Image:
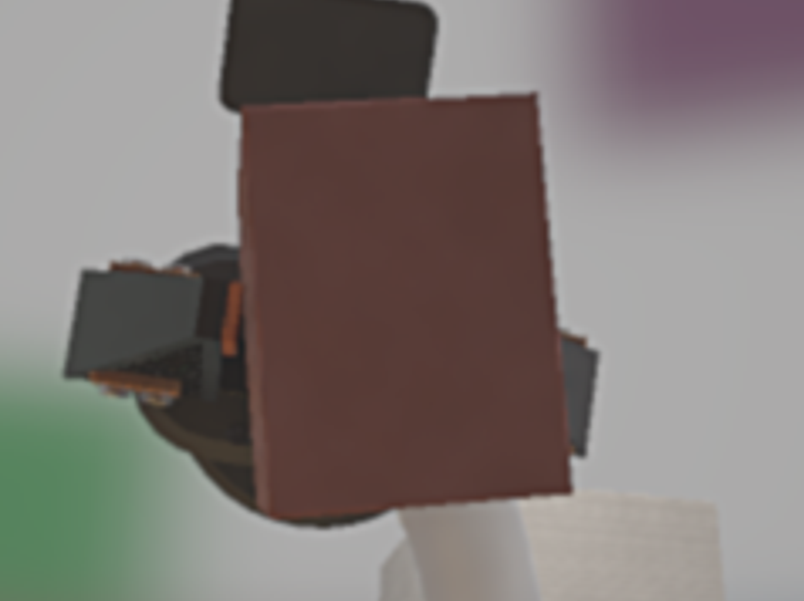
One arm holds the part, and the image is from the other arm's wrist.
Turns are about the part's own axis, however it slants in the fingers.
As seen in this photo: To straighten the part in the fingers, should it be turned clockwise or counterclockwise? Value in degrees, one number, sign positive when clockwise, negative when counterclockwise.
13

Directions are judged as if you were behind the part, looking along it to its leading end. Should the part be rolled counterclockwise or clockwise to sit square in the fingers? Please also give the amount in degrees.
counterclockwise, 13°

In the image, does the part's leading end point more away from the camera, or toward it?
toward

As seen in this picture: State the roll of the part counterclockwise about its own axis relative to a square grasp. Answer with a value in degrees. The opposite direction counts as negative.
13
